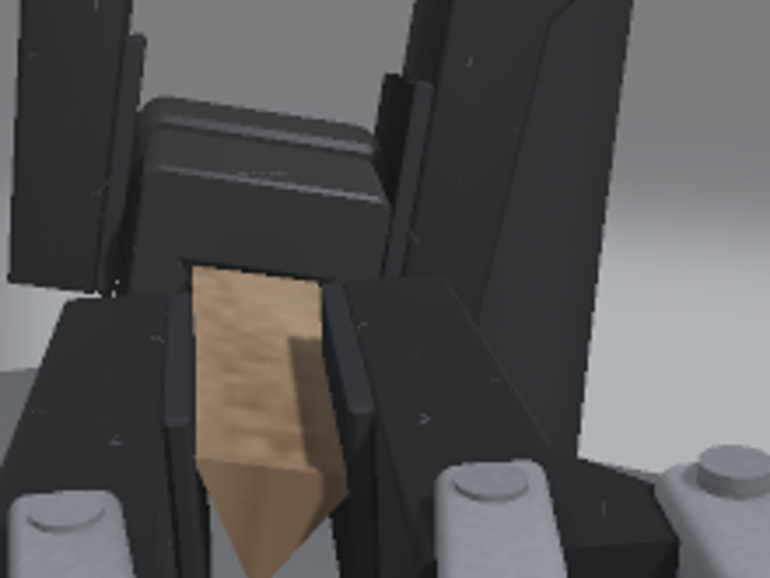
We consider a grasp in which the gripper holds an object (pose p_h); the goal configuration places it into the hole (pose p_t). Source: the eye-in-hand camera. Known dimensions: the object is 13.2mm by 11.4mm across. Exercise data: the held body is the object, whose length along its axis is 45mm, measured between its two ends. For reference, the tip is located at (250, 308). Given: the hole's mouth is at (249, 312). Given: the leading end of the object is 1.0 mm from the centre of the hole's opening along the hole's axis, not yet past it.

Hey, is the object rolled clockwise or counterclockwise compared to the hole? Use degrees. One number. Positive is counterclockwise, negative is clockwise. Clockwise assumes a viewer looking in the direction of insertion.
0

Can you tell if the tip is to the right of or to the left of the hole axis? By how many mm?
right, 0.1 mm

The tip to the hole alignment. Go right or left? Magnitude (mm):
left, 0.1 mm

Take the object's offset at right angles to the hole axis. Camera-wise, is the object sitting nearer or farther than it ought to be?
nearer

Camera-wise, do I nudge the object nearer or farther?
farther
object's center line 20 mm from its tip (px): (257, 383)
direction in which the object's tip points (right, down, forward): [-0.06, -0.43, 0.90]
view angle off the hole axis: 21°
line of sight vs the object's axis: 20°
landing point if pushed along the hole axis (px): (250, 305)
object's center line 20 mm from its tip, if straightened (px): (257, 383)
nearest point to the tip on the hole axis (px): (250, 315)
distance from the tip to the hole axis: 0.8 mm
